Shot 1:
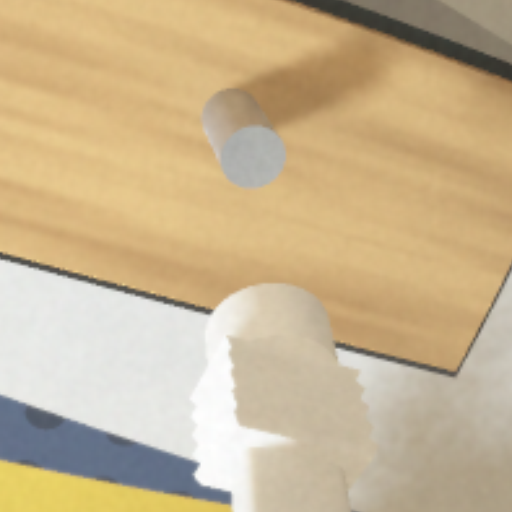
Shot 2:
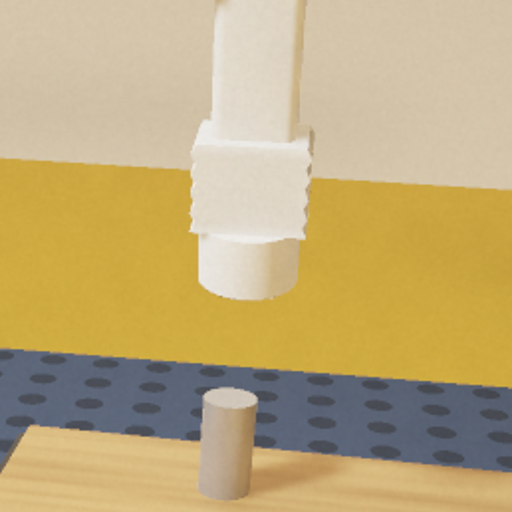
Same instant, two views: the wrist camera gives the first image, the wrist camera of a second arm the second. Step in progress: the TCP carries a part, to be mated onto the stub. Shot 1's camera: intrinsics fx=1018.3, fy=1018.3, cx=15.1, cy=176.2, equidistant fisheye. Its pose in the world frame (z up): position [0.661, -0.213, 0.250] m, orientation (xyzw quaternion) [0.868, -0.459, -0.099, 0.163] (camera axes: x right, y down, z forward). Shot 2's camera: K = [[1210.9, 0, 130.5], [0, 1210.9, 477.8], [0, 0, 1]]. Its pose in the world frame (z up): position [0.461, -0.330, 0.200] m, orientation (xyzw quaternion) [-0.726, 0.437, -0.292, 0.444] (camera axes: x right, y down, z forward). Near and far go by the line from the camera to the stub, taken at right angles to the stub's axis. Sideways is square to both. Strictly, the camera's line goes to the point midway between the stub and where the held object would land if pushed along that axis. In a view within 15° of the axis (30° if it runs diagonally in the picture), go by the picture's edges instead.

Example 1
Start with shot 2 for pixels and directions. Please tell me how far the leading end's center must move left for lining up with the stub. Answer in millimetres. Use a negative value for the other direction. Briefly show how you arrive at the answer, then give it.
Leading end at (247, 278), stub at (230, 397)
Gap along the axis ≈ 24.3 mm
Pushed straight on, it lands at (235, 427)
Its miss has a component of 7.0 px right
Scale that way ≈ 6.18 px/mm
Offset = 7.0 / 6.18 = 1.1 mm
Answer: 1.1
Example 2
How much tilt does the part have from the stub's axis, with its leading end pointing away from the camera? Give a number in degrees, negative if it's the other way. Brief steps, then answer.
If it were straight, the part would be seen about 74° from end-on
It's seen about 63° from end-on
Its rear end leans 74 - 63 = 11° closer to the camera, so its leading end points farther from the camera
Answer: 11
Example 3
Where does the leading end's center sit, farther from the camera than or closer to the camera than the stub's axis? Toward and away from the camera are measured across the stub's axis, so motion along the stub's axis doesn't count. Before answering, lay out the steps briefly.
Shot 2: leading end at (247, 278), stub at (230, 397)
Shot 1: leading end at (267, 330), stub at (253, 157)
Let g be the gap along the axis, d the offset away from shot 2's camera, and s the offset to the right in shot 2
s ≈ 1.1 mm
In shot 2 it looks 17.9 mm out along the axis: 0.93 g + 0.37 d = 17.9
In shot 1 it looks 18.7 mm out along the axis: 0.41 g - 0.65 d + 0.65 s = 18.7
Solving: g = 24.2 mm, d = -12.4 mm
Answer: Closer
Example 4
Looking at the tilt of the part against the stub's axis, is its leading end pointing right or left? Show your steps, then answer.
Leading end at (247, 278)
30 mm back along its center line: (257, 76)
If it were straight, that would be at (264, 67)
The difference has a component of 6.5 px left
At about 7.37 px/mm, that's 6.5 / 7.37 = 0.9 mm
Its rear end leans asin(0.9 / 30) = 2° that way, so its leading end points right
Answer: Right
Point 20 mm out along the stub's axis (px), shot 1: (286, 219)
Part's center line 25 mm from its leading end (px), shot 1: (290, 494)
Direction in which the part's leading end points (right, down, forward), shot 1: [0.09, -0.53, 0.84]
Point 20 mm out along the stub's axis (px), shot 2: (239, 281)
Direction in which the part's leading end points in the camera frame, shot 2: [0.01, 0.80, 0.60]
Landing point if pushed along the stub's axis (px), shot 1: (232, 241)
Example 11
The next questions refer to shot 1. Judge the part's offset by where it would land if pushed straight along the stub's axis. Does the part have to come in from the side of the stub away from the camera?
Yes
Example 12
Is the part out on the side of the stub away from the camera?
Yes
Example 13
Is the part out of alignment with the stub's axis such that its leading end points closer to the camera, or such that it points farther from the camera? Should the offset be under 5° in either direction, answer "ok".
Closer
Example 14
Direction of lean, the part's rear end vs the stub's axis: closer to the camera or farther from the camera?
Farther
